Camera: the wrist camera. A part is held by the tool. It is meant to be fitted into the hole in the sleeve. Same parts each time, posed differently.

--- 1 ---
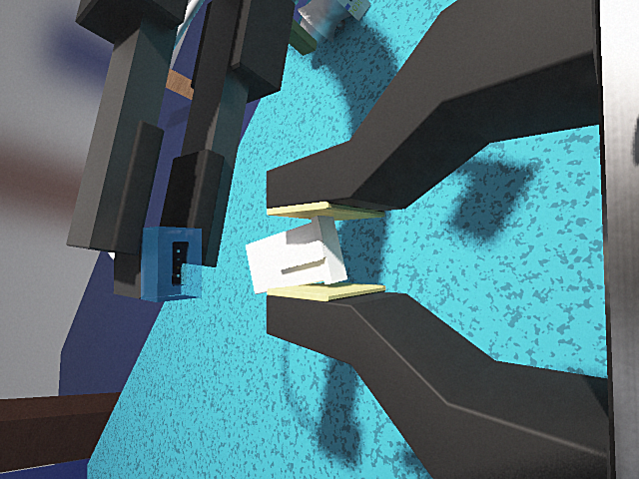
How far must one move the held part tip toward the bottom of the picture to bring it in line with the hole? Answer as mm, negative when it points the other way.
-1

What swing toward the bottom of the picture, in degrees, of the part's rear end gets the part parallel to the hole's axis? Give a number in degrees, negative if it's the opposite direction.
11

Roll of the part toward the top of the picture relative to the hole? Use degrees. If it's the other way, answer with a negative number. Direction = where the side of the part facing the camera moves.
-5

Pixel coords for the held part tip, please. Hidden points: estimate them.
(257, 268)

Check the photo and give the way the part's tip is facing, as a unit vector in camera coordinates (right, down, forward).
[-0.74, 0.22, 0.63]

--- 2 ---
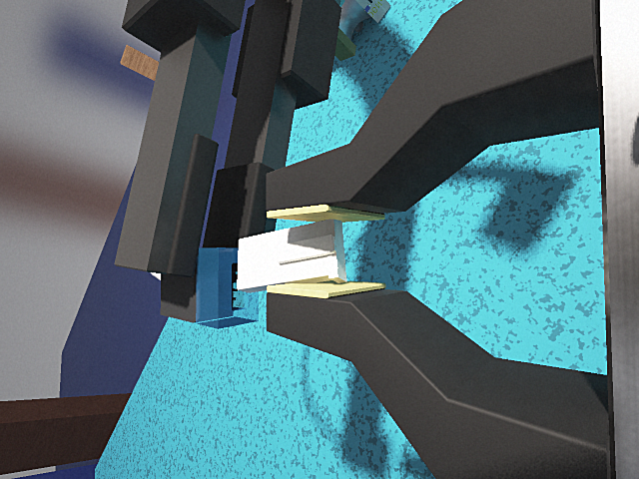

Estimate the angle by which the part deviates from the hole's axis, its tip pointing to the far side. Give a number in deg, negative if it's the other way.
-17

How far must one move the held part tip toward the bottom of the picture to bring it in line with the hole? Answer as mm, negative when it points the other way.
5

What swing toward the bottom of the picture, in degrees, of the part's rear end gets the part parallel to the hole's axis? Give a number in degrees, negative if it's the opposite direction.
12

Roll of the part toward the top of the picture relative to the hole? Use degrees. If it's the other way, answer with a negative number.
14

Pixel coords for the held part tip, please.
(243, 266)

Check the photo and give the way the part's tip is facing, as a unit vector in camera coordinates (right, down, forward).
[-0.91, 0.19, 0.37]

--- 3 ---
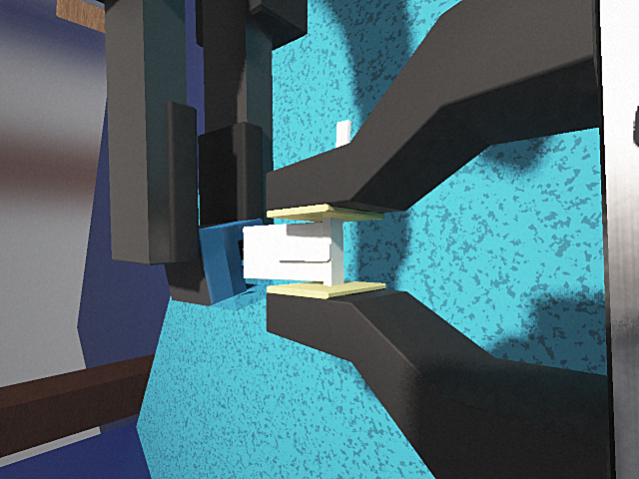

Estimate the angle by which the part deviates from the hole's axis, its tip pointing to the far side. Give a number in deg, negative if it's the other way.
-7

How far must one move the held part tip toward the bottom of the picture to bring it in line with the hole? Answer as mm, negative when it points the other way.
3

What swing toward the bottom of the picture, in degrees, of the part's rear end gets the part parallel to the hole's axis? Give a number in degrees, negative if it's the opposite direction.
0

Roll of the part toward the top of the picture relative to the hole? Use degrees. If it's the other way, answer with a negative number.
13

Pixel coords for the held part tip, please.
(249, 252)

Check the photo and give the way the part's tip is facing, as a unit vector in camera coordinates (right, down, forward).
[-0.84, 0.03, 0.54]

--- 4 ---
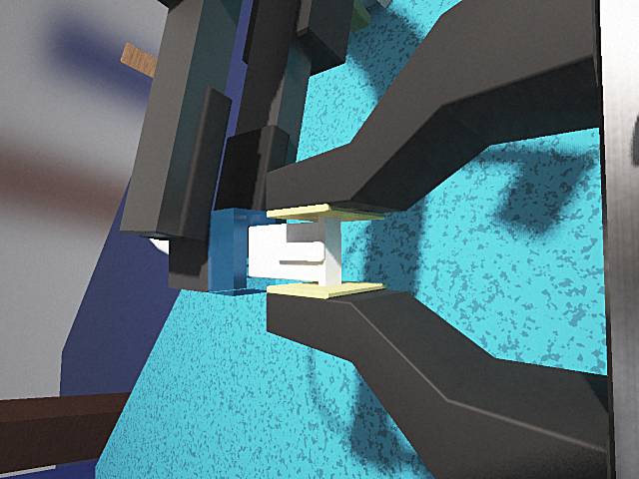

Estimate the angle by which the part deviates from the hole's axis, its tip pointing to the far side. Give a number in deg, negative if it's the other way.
0

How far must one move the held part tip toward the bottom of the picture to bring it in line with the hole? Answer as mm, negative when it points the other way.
0

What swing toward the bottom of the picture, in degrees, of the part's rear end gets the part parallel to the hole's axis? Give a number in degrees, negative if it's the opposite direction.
0

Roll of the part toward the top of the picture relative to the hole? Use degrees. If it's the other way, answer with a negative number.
0

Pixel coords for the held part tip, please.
(256, 251)

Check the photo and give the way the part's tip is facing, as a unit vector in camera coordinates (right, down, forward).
[-0.76, 0.03, 0.65]

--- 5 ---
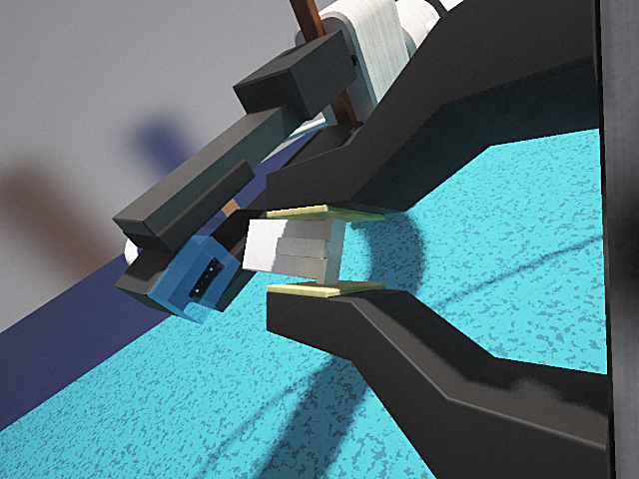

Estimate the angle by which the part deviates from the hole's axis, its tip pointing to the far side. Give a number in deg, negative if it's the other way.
-2

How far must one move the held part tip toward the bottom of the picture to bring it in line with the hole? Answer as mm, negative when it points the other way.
11

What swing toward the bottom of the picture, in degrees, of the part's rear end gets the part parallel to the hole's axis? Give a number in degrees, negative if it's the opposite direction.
0

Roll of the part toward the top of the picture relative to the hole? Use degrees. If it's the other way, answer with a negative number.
-27

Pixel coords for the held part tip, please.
(252, 245)

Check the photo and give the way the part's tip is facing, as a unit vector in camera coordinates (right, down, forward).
[-0.80, -0.05, 0.59]

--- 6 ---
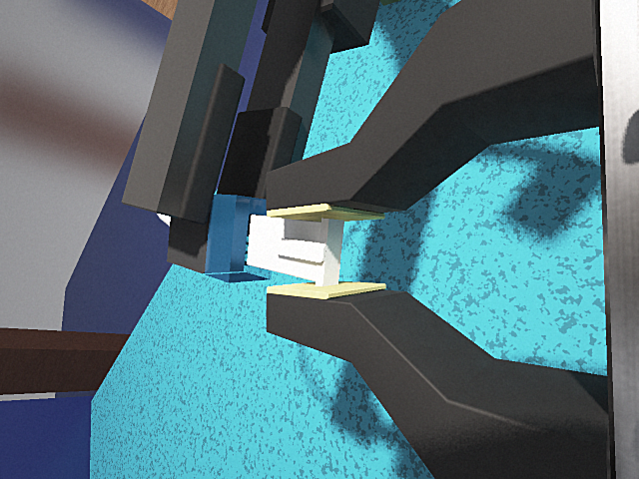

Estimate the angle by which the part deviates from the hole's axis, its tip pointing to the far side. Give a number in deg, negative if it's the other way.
-1

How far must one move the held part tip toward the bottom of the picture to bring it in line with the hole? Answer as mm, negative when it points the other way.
0

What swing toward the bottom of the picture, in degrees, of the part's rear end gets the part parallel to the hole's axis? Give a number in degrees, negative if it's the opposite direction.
1

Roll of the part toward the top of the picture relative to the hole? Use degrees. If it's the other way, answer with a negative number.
0

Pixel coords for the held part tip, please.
(255, 240)

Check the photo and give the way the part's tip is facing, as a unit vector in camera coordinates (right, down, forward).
[-0.76, -0.11, 0.64]
